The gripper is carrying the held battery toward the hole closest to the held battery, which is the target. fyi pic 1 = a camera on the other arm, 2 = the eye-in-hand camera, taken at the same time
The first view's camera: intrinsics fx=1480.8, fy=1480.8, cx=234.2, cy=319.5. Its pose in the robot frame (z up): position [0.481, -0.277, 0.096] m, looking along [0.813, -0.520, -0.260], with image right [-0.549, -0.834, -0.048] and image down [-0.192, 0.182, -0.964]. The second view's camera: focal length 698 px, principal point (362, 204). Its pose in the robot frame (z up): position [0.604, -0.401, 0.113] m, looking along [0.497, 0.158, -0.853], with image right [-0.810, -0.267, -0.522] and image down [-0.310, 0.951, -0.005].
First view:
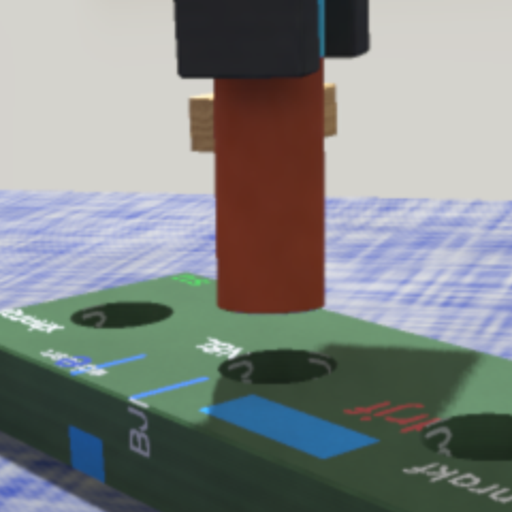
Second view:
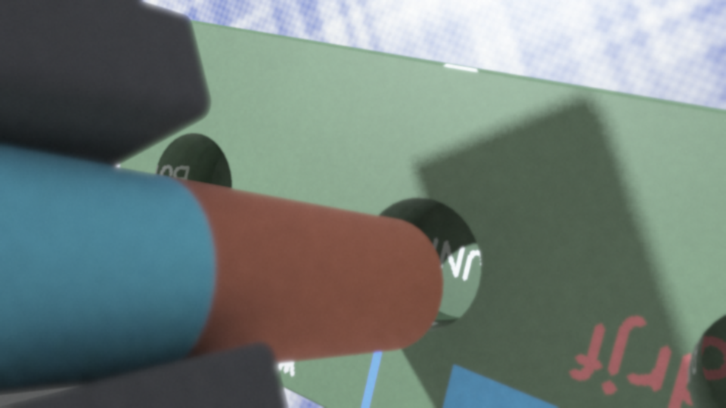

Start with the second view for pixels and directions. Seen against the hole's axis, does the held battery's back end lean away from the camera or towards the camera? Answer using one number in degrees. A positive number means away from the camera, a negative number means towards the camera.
1
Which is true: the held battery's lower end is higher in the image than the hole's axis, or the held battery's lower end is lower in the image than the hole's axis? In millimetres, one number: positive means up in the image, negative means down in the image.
-2
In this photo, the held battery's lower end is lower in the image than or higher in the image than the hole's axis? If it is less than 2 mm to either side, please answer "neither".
neither
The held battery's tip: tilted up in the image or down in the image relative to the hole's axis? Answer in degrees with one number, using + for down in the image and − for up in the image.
7
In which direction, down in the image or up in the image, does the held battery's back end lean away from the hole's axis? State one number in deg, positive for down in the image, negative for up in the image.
-7
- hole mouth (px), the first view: (277, 366)
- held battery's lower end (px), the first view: (271, 307)
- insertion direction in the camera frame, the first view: [0.05, 0.96, 0.26]
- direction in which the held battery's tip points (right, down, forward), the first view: [0.02, 0.99, 0.15]
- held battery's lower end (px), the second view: (386, 283)
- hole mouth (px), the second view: (417, 264)
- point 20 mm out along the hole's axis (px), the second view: (322, 278)
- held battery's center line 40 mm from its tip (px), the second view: (41, 270)
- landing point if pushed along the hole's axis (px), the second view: (421, 277)
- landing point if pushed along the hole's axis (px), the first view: (273, 369)
